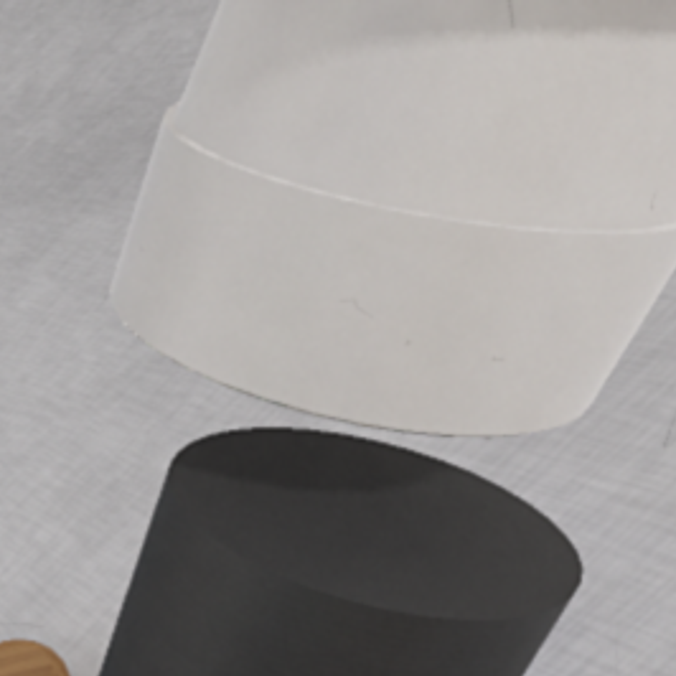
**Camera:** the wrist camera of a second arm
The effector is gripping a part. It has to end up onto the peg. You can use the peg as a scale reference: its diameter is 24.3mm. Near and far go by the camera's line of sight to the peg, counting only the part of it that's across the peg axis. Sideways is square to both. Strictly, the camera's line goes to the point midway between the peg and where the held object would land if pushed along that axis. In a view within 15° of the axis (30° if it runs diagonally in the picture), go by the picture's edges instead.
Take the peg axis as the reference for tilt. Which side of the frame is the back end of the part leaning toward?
Right

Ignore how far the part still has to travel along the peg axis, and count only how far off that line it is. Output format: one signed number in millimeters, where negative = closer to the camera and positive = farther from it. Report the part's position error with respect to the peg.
8.6

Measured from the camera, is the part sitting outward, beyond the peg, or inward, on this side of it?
Outward

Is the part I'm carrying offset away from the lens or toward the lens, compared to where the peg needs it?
It's offset away from the lens.

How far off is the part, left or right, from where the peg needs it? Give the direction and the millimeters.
5.8 mm left
